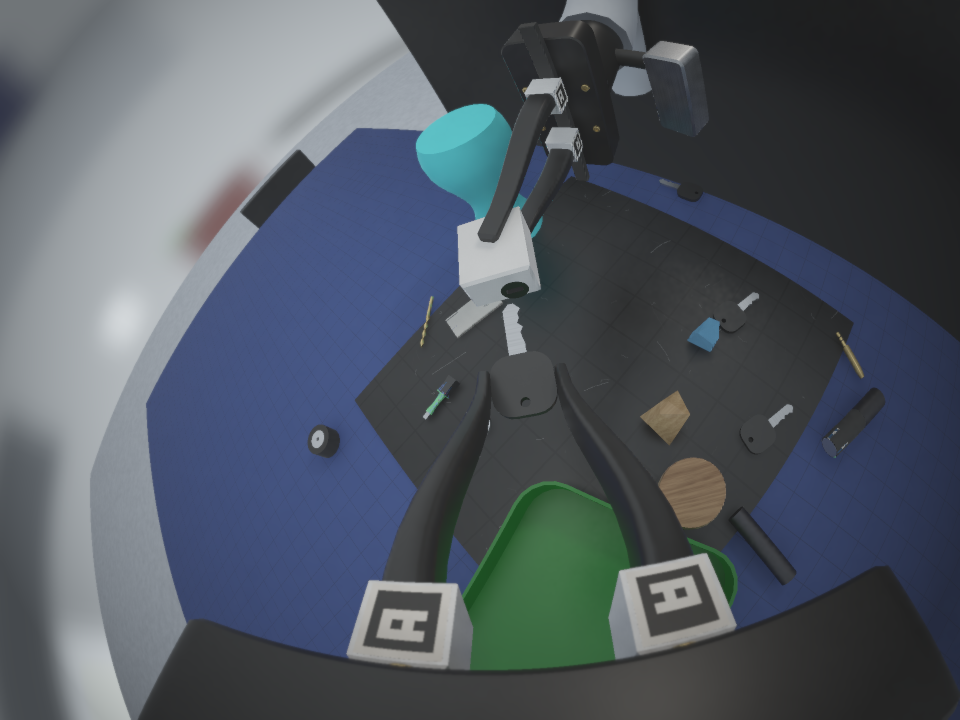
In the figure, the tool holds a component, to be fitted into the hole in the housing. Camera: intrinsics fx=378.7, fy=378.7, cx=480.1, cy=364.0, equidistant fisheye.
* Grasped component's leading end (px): (510, 305)
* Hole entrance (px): (514, 290)
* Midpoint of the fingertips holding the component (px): (522, 377)
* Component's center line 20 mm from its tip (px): (517, 346)
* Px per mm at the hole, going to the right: 2.1
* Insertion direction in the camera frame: [-0.06, -0.91, 0.42]
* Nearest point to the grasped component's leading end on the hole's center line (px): (518, 315)
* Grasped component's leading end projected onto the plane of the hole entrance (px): (507, 280)
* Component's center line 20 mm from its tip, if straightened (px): (515, 346)

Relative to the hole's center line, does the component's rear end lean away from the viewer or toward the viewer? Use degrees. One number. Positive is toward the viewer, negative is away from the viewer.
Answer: -2

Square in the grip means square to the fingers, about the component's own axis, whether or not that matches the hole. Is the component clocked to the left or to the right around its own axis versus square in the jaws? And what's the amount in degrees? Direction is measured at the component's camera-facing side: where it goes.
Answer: 7° left

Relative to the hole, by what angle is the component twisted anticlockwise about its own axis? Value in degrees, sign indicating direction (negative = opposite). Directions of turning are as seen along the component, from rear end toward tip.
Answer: -7

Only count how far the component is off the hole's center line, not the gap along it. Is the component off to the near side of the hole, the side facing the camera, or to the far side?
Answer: near

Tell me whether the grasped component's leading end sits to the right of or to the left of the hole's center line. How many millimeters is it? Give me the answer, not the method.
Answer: 3 mm left

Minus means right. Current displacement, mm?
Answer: 3 mm

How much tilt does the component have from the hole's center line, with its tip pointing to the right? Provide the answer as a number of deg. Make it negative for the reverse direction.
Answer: -2

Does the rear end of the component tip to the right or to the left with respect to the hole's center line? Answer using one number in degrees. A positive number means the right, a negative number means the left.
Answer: 2
